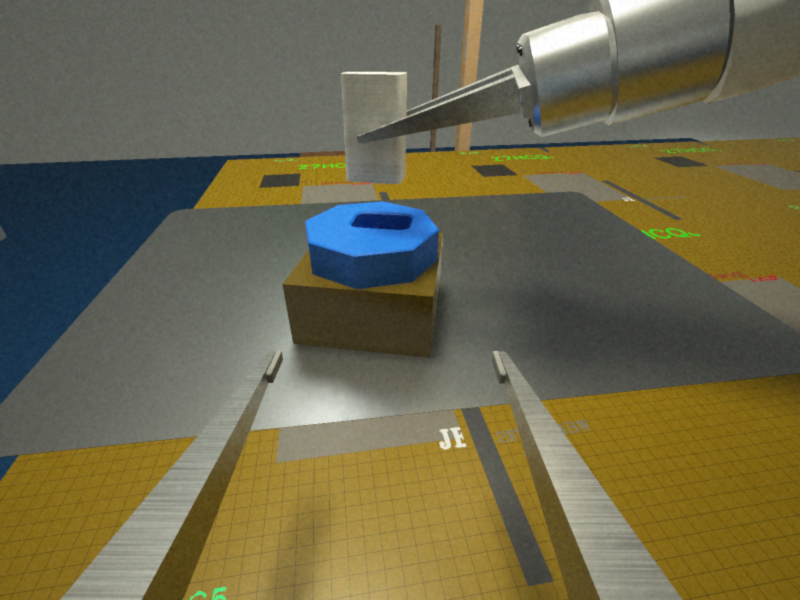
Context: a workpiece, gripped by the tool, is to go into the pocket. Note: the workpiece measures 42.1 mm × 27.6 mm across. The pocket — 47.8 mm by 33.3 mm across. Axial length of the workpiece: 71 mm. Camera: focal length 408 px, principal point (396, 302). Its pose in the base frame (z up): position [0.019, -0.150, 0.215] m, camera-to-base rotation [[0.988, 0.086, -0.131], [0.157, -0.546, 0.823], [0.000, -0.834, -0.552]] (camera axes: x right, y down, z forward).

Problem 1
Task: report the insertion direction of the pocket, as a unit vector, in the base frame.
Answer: [0.00, 0.00, -1.00]
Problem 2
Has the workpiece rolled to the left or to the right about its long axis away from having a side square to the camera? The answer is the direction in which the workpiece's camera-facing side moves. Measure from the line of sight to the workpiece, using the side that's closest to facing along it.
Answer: Left
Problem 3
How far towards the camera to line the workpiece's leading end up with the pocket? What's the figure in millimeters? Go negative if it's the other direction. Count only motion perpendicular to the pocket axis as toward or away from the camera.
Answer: -2
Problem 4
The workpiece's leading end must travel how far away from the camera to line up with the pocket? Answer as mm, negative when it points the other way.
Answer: 2
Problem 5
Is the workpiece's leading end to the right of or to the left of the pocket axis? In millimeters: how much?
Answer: 4 mm left
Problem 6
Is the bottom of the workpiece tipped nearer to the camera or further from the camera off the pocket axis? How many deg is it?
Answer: 2° nearer
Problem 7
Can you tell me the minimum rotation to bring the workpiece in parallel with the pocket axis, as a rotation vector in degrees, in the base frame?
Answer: [2, 0, 0]
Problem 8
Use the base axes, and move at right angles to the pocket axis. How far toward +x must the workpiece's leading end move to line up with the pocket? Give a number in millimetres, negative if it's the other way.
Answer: 3
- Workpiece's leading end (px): (376, 178)
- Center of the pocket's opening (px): (382, 219)
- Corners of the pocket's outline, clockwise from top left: (358, 211), (413, 214), (408, 229), (348, 226)
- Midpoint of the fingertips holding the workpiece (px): (364, 134)
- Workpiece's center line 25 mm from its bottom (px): (375, 144)
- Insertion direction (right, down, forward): [0.00, 0.83, 0.55]
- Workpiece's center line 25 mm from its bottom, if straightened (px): (375, 144)
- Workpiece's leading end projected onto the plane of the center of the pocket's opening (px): (377, 221)
